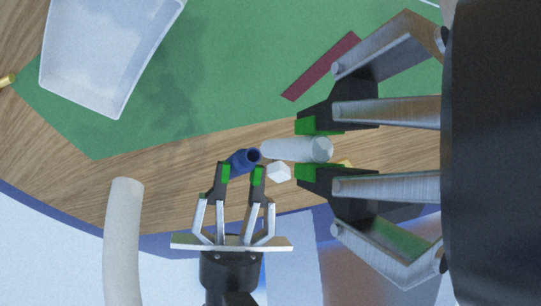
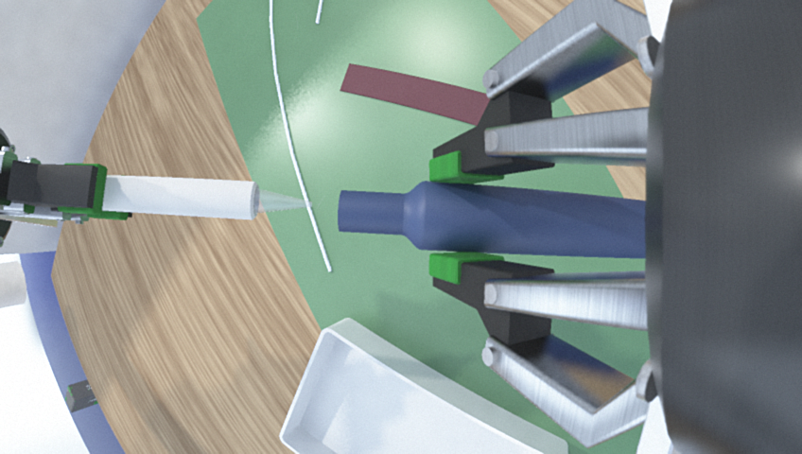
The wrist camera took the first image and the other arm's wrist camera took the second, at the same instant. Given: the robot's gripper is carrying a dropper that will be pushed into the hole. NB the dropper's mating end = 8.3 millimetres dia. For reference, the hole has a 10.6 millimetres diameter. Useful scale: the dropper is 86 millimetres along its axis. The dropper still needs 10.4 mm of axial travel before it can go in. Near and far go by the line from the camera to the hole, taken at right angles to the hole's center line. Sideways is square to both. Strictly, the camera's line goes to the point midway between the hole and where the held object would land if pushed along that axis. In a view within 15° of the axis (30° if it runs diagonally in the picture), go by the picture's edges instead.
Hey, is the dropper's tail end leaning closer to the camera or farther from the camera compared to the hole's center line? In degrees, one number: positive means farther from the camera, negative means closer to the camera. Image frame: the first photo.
-6

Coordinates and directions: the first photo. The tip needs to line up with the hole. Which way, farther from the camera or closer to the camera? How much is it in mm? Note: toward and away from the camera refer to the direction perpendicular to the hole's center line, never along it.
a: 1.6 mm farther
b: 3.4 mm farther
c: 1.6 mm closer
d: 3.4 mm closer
d

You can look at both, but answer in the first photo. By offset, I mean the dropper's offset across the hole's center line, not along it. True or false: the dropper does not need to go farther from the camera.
True

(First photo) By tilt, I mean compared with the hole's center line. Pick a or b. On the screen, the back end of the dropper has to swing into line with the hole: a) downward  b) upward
b

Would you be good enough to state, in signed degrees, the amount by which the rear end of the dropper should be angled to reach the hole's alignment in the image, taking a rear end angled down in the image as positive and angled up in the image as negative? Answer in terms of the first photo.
-10°

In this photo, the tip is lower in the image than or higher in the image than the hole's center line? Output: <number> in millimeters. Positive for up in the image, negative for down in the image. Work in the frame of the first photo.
1.8

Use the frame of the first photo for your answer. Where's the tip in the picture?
(259, 148)

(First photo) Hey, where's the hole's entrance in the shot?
(253, 155)

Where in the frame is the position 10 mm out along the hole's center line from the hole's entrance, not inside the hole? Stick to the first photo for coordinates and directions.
(257, 153)

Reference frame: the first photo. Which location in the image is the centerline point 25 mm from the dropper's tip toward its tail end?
(271, 148)

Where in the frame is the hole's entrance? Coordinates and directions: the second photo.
(340, 210)

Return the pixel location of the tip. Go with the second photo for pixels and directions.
(312, 204)

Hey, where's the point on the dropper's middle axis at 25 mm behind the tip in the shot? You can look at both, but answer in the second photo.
(239, 199)

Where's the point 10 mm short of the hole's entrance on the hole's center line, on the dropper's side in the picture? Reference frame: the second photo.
(310, 209)

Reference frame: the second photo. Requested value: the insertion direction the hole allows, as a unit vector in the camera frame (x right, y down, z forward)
[1.00, 0.06, 0.02]

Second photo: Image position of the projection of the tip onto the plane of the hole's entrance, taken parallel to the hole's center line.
(342, 205)

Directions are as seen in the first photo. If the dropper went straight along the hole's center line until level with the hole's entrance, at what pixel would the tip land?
(255, 151)
